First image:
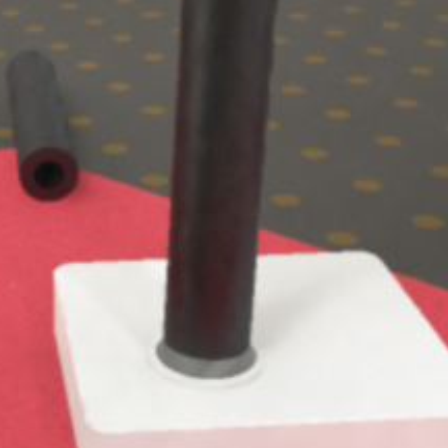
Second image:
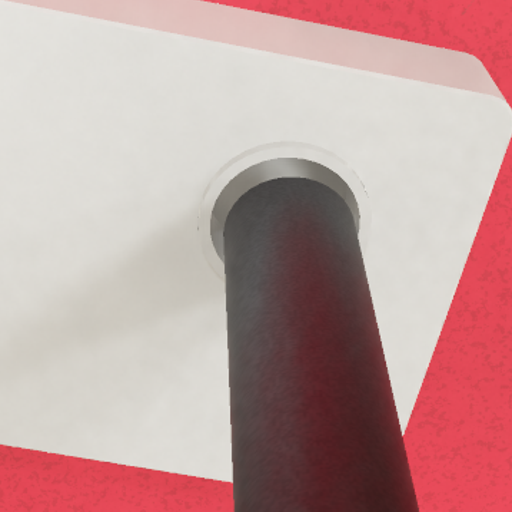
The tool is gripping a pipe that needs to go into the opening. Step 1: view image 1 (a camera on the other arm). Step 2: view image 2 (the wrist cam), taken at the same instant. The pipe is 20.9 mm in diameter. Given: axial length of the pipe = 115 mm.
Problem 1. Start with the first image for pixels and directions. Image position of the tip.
(206, 339)
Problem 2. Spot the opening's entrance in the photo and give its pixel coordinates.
(205, 352)
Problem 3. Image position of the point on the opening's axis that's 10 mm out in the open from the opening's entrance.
(207, 316)
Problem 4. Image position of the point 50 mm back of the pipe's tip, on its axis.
(219, 142)
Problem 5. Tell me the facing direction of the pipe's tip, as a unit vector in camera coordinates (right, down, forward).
[-0.01, 0.95, 0.32]
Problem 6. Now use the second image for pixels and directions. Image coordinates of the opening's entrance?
(285, 224)
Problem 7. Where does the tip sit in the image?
(289, 235)
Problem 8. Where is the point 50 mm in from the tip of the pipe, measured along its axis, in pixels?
(316, 447)
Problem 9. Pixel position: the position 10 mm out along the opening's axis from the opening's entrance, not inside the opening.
(291, 256)
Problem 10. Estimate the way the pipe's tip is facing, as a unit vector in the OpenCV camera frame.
[0.03, -0.44, 0.90]
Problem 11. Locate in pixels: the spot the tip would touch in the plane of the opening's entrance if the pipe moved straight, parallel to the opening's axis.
(286, 222)
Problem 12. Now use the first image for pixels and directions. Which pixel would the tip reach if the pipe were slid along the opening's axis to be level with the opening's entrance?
(205, 354)
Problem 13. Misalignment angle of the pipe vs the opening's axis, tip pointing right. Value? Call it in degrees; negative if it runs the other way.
-1
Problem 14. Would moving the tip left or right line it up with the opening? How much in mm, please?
0.0 mm
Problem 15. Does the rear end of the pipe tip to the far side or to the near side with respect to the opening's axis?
Far side
